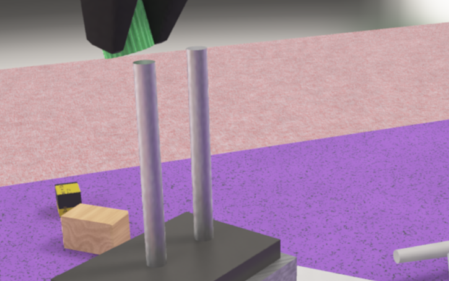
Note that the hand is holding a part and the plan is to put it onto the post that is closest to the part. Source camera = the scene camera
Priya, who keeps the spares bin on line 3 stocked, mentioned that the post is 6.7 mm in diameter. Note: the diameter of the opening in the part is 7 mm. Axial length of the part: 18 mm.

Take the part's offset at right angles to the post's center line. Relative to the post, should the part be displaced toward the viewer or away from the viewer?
Toward the viewer
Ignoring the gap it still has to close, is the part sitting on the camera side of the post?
No
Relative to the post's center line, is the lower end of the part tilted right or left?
right
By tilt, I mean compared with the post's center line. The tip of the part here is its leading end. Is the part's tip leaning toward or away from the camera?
It's leaning toward the camera.
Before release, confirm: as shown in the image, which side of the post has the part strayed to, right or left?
Left
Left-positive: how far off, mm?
4.1 mm
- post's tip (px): [144, 62]
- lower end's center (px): [129, 51]
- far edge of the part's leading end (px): [129, 48]
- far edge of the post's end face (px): [143, 59]
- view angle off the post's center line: 78°
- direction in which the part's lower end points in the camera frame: [0.26, 0.93, 0.28]
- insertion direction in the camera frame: [0.04, 0.94, 0.35]
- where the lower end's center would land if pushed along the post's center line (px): [130, 60]
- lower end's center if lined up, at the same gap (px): [143, 53]
